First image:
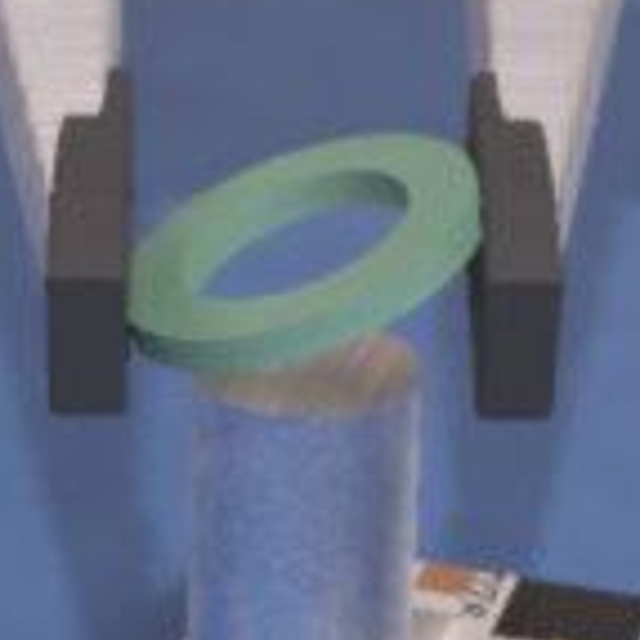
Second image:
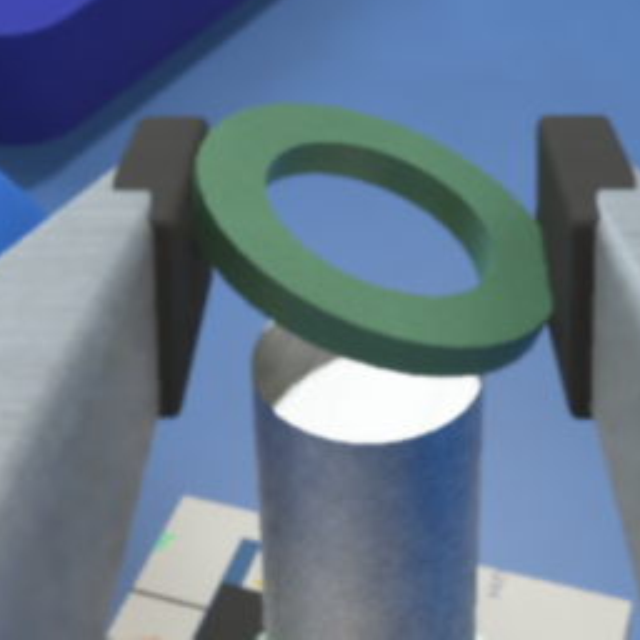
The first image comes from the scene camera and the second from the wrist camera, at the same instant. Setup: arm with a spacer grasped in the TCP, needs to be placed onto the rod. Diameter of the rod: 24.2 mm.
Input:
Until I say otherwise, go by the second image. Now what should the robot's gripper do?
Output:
Swing the spacer's top 21° left and 2° closer to the camera, pivoting on its leading end. Shift the spacer 2.7 mm closer to the camera. Then slide it straight on.
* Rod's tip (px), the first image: (305, 365)
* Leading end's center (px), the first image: (308, 269)
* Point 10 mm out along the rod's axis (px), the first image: (307, 278)
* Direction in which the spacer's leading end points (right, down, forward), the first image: [0.33, 0.82, 0.47]
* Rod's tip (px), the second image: (367, 359)
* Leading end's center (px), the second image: (366, 247)
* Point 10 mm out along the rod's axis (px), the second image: (366, 282)
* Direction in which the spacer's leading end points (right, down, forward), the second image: [-0.33, 0.84, 0.43]
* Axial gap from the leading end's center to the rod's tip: 12.3 mm
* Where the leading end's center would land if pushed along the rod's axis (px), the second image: (366, 342)
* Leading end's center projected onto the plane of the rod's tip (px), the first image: (306, 377)

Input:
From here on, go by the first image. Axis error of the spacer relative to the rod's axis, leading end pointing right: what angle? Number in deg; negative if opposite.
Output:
21
